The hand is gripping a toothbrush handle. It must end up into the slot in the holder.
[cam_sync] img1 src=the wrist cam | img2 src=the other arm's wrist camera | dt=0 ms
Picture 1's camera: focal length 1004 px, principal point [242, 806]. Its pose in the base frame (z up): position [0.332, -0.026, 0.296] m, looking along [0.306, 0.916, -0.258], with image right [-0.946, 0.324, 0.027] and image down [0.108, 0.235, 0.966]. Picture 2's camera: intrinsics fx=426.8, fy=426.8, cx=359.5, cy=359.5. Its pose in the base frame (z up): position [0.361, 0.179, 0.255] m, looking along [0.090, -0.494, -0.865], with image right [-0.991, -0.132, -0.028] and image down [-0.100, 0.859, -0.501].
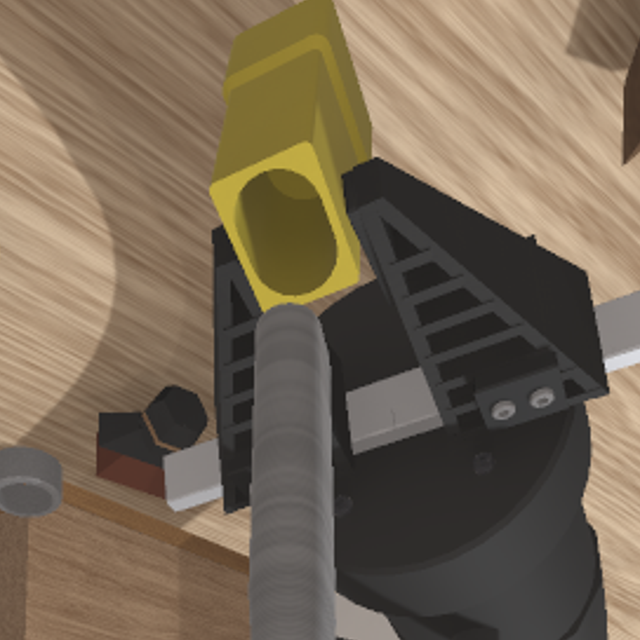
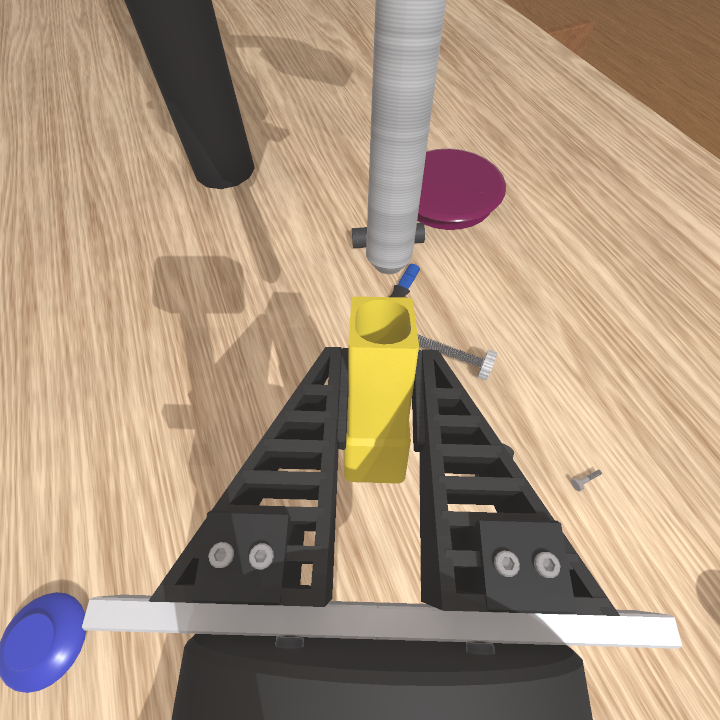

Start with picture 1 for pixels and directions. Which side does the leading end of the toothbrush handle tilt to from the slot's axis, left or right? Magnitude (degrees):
left, 3.9°
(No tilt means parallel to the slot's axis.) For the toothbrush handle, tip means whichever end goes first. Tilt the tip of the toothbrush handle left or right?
Right
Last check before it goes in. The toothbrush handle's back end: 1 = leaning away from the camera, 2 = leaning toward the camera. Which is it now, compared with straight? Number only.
1
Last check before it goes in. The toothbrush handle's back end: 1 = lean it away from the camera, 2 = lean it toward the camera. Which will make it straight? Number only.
2
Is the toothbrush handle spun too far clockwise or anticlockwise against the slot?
clockwise
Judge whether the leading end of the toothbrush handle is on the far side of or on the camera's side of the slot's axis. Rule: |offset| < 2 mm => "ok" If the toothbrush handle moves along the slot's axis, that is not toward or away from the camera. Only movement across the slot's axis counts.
far side
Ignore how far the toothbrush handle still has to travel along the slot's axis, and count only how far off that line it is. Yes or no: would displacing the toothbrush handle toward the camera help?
Yes
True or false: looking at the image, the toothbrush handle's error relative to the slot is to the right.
True
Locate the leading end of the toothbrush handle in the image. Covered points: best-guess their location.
[293, 331]
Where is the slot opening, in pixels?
[286, 235]
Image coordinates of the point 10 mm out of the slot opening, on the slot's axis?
[282, 266]
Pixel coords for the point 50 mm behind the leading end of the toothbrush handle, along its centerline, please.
[293, 573]
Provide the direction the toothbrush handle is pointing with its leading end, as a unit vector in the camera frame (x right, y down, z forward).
[0.02, -0.89, 0.45]
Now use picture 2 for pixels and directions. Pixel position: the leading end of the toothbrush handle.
[389, 261]
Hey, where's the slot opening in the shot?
[382, 320]
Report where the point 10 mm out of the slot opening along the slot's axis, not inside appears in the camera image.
[384, 289]
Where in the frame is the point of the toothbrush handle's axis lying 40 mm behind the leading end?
[406, 60]
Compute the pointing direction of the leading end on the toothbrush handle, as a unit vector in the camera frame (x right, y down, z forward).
[-0.02, 0.67, 0.74]
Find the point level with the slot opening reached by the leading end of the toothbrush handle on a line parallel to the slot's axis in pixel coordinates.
[384, 332]
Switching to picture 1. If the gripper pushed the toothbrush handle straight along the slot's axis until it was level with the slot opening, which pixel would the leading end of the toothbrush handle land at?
[300, 264]
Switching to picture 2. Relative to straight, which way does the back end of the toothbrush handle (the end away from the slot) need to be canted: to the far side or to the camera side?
Far side
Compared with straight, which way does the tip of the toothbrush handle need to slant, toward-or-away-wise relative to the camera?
Toward the camera
